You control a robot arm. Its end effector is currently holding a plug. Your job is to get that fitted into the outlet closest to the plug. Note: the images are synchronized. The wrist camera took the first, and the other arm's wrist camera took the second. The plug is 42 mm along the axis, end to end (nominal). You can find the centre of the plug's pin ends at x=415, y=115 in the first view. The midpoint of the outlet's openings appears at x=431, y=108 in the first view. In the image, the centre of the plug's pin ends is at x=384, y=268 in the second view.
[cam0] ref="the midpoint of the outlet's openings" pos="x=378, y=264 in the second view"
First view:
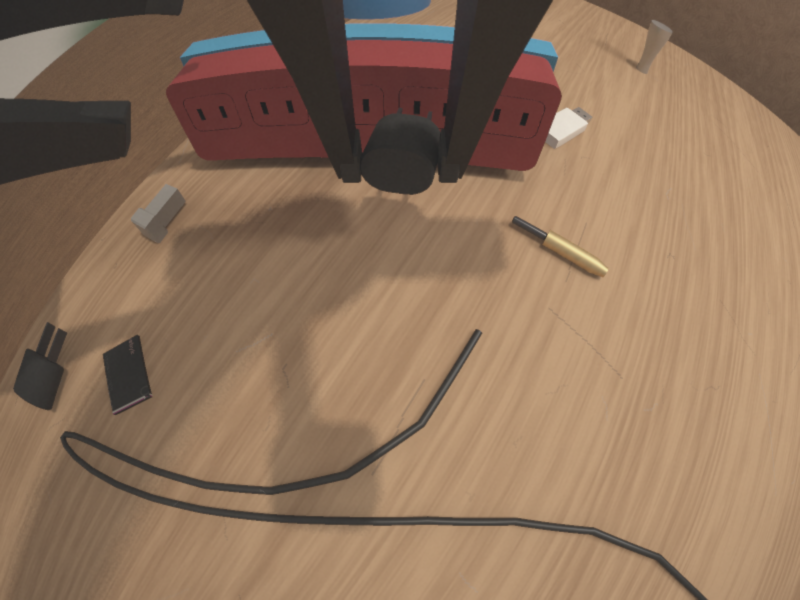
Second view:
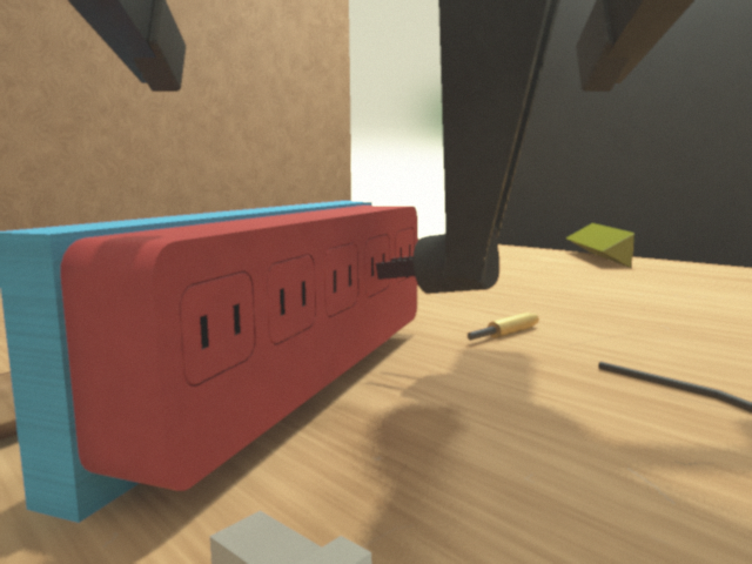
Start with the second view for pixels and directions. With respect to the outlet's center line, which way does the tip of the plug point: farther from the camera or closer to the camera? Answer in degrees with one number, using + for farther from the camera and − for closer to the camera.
7.9

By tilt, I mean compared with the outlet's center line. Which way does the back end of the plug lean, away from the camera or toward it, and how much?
Toward the camera, 7.9 degrees.

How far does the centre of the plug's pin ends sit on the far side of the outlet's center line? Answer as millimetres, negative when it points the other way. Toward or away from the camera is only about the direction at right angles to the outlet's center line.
-6.6

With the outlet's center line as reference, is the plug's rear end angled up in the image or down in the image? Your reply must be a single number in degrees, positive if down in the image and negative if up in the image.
-7.5

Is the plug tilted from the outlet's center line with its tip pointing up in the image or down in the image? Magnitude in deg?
down, 7.5°

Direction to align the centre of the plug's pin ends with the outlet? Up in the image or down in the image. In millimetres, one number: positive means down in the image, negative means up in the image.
-1.5
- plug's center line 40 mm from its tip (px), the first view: x=396, y=169
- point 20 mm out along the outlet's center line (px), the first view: x=430, y=137
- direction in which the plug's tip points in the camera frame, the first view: [0.19, -0.82, 0.53]
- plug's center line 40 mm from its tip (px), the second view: x=484, y=258
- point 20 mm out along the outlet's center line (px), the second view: x=426, y=266
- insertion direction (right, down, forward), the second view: [-0.94, -0.05, 0.34]
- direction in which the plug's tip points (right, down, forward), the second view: [-0.88, 0.08, 0.47]
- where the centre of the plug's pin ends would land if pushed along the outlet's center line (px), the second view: x=372, y=268
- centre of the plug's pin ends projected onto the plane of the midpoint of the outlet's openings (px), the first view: x=415, y=108

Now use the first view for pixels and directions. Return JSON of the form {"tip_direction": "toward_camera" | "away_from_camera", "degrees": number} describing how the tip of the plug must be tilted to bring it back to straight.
{"tip_direction": "toward_camera", "degrees": 8.7}
